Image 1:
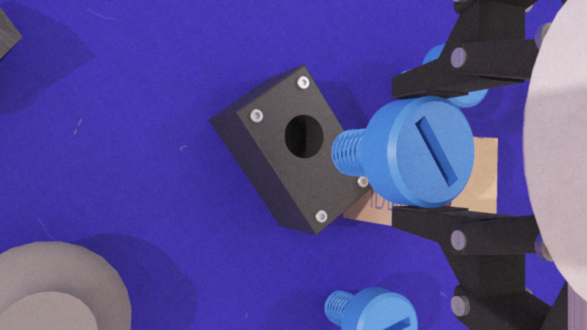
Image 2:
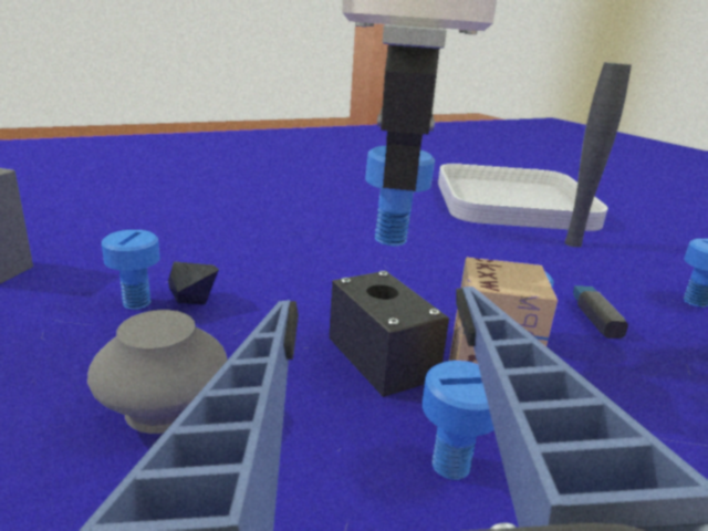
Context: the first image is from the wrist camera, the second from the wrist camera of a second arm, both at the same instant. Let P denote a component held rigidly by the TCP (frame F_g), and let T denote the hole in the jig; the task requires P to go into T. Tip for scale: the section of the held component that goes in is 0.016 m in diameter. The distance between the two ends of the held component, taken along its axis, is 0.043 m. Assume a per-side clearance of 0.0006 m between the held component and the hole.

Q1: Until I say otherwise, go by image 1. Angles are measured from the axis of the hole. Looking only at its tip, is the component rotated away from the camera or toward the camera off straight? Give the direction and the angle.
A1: Toward the camera, 1.5°
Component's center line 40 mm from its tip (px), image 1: (430, 152)
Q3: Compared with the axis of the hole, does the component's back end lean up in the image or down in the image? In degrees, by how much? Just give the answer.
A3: Down, 1.3 degrees
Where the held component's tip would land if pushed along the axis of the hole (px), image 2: (384, 298)
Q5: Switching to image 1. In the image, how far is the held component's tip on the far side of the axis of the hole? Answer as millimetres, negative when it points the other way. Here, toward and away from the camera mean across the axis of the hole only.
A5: 0.9
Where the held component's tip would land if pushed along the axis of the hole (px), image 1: (307, 154)
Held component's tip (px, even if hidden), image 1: (350, 152)
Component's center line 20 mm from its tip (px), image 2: (395, 200)
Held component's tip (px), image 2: (390, 239)
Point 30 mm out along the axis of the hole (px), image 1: (343, 132)
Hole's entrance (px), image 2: (382, 292)
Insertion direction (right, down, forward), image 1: [-0.43, 0.00, 0.90]
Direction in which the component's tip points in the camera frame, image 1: [-0.45, -0.02, 0.89]
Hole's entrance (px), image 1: (304, 136)
